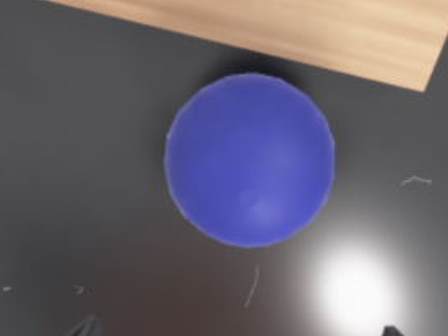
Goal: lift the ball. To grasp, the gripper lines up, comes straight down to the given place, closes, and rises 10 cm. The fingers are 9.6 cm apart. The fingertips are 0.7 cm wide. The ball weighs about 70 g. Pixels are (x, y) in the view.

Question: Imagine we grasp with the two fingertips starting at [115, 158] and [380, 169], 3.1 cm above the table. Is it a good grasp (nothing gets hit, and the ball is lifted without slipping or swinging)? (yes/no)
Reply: yes
